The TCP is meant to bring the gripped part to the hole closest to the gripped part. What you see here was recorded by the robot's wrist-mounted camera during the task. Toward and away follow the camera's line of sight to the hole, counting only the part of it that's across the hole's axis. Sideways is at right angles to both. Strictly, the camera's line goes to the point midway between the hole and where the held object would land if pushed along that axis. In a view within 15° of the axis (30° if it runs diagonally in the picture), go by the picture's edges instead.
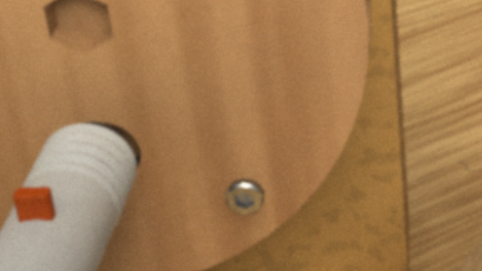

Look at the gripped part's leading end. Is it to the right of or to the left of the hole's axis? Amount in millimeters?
1 mm left
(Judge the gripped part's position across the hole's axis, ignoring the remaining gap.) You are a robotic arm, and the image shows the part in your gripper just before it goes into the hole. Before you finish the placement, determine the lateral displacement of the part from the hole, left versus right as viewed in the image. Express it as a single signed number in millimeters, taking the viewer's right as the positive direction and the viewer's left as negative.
-1 mm
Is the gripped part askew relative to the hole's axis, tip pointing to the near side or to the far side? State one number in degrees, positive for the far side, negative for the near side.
2
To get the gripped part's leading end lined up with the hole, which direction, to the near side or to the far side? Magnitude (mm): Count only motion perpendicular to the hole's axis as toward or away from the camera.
3 mm to the far side
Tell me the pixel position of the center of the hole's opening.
[104, 152]
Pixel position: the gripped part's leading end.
[97, 146]
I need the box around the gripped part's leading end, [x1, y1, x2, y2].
[68, 121, 126, 171]
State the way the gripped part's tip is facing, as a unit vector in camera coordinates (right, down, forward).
[-0.08, -0.47, 0.88]
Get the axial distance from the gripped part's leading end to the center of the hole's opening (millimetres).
3
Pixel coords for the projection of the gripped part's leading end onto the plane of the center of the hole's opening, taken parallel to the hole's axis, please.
[101, 136]
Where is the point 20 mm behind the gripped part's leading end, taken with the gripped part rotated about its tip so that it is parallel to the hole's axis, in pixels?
[66, 223]
